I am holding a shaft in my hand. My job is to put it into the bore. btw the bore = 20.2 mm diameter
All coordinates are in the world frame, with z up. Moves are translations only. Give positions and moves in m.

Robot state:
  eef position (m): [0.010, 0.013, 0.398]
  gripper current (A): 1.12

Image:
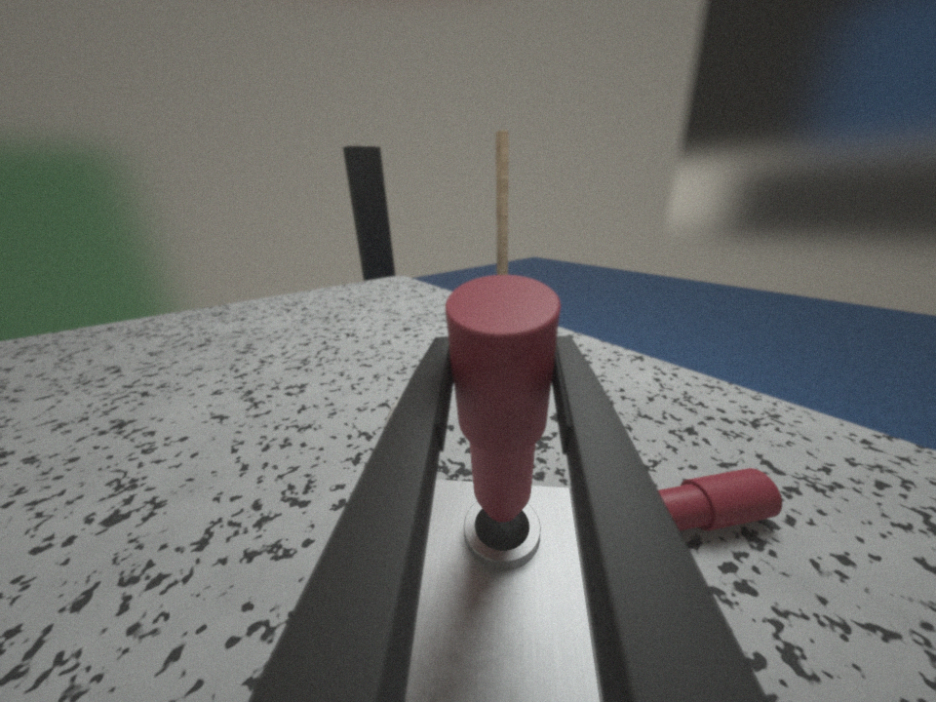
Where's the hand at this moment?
[0.010, 0.013, 0.398]
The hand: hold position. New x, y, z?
[0.010, 0.013, 0.398]
